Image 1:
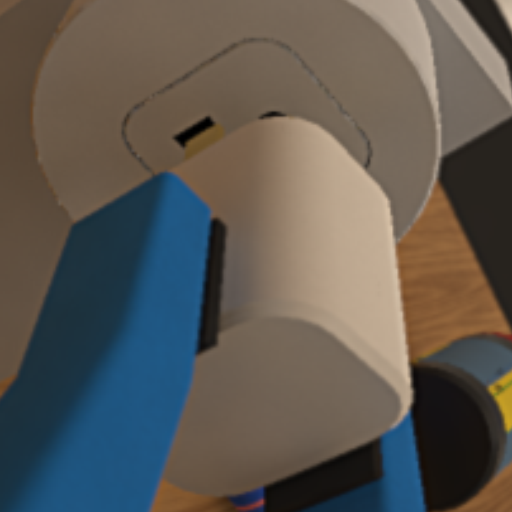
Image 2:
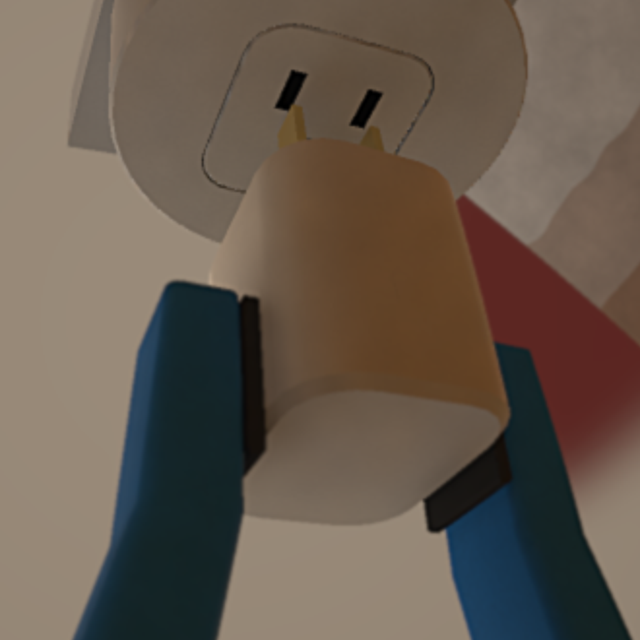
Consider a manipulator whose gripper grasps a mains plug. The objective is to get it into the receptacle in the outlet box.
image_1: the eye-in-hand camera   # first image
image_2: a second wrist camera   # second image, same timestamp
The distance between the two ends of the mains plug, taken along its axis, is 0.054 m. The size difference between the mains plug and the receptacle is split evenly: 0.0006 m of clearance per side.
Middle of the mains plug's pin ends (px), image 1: (257, 145)
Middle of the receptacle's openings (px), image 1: (245, 144)
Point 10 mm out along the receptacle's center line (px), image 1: (238, 182)
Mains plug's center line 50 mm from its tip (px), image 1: (245, 392)
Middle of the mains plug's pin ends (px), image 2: (315, 153)
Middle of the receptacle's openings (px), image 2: (316, 125)
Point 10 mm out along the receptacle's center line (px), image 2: (328, 167)
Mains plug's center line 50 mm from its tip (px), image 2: (352, 441)
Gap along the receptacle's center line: 3.2 mm
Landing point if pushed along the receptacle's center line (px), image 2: (312, 140)
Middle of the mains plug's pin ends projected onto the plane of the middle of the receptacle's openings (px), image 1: (259, 133)

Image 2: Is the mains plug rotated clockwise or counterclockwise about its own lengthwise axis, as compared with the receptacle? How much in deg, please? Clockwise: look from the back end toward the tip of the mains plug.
0°

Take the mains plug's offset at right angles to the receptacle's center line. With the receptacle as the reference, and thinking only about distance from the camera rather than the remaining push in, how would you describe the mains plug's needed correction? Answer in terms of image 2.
Closer to the camera

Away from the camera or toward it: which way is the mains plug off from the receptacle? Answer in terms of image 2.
away

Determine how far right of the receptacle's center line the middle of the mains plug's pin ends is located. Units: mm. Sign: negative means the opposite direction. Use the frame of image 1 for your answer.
1.8

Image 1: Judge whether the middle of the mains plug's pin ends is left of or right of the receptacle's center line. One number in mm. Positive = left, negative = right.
-1.8
